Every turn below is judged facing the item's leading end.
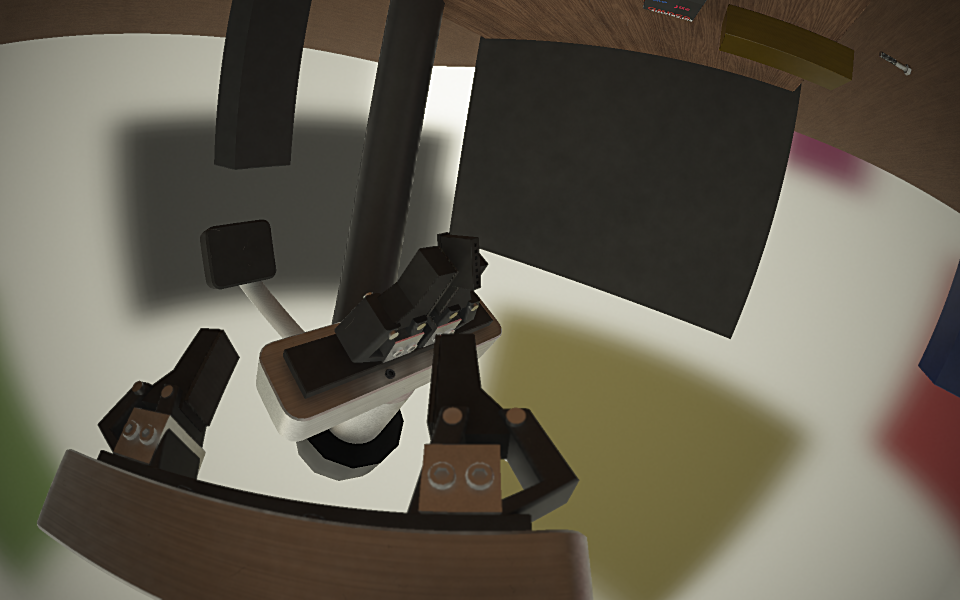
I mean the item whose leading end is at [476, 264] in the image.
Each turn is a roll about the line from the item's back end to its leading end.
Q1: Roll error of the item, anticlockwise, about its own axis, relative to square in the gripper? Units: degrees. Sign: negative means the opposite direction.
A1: 4
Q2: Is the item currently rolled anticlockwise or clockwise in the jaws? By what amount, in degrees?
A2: anticlockwise, 4°
